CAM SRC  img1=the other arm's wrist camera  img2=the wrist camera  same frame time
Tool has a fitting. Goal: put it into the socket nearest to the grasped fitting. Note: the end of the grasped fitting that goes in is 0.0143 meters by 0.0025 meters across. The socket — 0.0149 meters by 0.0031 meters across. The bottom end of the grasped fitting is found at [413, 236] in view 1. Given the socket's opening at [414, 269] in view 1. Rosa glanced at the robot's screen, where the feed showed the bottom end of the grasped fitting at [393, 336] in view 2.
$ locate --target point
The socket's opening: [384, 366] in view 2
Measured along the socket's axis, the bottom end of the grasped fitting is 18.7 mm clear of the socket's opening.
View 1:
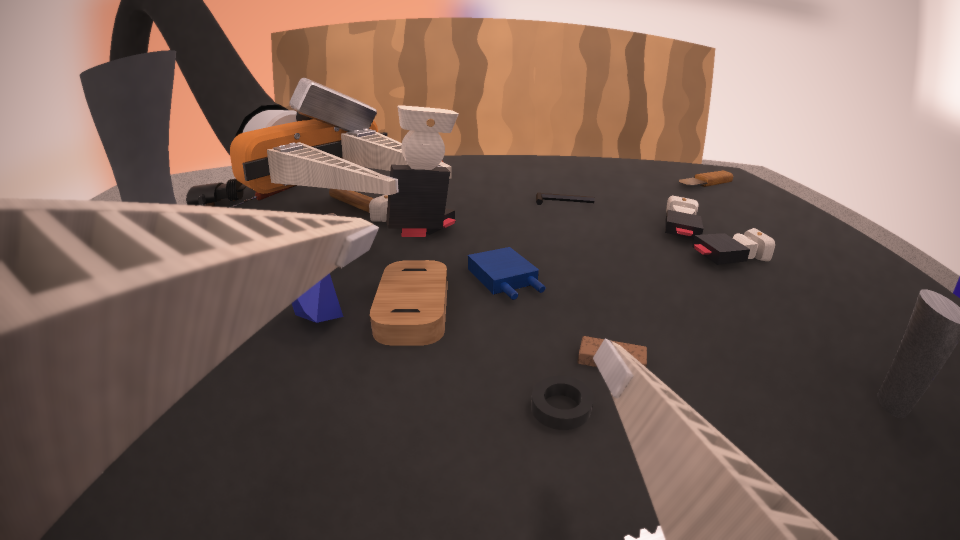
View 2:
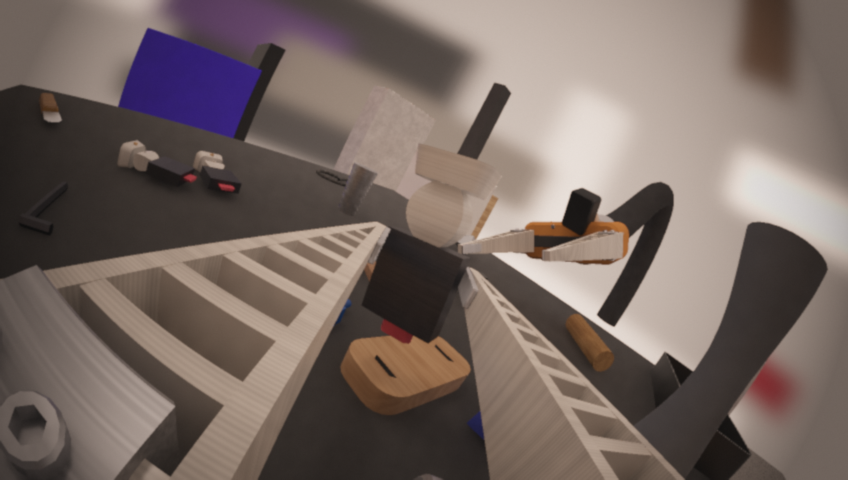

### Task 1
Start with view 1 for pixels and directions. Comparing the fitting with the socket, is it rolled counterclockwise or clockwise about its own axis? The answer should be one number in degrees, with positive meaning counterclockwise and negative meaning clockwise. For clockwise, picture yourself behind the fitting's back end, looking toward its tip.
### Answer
+17.0
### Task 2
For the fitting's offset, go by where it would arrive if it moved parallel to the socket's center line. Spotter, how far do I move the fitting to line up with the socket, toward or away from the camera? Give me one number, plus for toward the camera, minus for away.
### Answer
+5.3 mm
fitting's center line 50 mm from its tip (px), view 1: [422, 150]
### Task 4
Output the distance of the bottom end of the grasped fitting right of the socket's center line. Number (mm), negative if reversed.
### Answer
+0.5
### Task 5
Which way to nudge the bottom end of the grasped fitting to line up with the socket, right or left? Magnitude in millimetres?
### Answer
left, 0.5 mm
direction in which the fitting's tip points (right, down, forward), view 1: [-0.16, 0.88, 0.45]
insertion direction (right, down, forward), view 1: [-0.02, 0.88, 0.47]
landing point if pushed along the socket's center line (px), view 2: [375, 368]
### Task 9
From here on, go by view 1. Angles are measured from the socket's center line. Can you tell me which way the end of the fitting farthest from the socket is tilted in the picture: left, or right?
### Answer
Right
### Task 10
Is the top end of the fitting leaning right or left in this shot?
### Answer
Right.
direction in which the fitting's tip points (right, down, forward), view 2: [-0.35, 0.93, 0.13]
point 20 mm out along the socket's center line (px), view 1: [412, 237]
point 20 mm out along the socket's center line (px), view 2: [403, 332]
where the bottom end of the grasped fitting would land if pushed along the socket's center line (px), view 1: [415, 265]
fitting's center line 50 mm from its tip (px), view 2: [438, 217]
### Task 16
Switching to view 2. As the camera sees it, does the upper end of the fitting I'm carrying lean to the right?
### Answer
No
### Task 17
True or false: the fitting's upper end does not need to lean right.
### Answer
false
